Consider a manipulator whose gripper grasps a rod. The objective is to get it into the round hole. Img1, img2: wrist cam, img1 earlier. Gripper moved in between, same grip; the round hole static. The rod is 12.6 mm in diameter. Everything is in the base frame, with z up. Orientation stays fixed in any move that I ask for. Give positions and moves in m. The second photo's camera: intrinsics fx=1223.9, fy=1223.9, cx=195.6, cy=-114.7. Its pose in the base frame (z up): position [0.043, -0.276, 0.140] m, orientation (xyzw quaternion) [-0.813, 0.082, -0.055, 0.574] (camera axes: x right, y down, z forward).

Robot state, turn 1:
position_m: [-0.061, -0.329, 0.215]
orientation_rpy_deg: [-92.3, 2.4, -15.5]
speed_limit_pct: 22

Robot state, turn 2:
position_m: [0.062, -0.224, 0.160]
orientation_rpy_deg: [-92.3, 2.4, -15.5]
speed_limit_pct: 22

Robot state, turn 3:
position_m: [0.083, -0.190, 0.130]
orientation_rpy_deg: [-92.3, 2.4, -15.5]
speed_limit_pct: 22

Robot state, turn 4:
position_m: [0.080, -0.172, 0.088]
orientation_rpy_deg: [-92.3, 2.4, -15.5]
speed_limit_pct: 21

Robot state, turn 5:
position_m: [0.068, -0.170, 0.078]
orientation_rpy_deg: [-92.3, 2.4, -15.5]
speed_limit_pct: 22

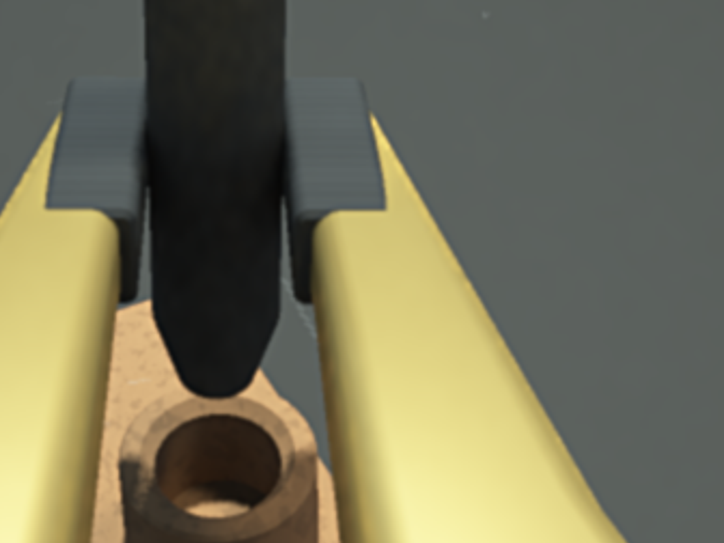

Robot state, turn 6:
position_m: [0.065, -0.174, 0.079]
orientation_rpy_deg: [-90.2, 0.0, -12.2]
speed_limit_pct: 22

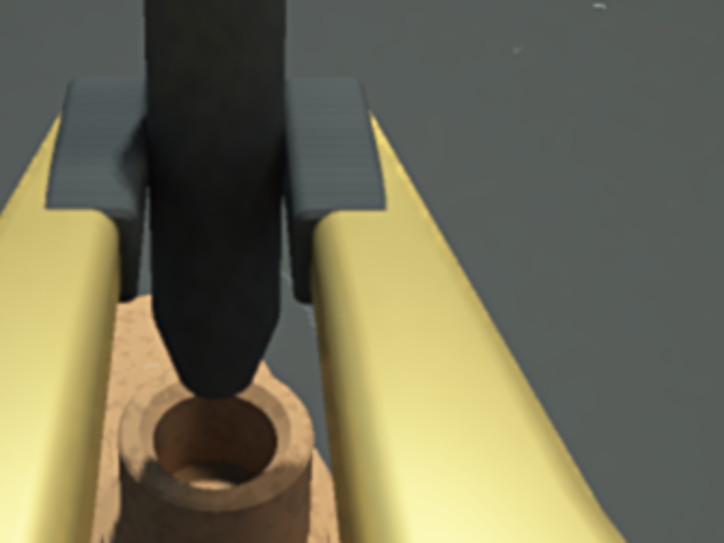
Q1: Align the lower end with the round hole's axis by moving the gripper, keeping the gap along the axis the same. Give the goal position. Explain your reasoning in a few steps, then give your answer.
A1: Now at [0.065, -0.174, 0.079]
Move by [0.000, 0.001, 0.000]
x: 0.065 + 0.000 = 0.065
y: -0.174 + 0.001 = -0.173
z: 0.079 + 0.000 = 0.079
Final answer: [0.065, -0.173, 0.079]
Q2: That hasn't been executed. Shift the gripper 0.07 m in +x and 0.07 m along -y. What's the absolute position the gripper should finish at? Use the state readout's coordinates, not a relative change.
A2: [0.135, -0.244, 0.079]
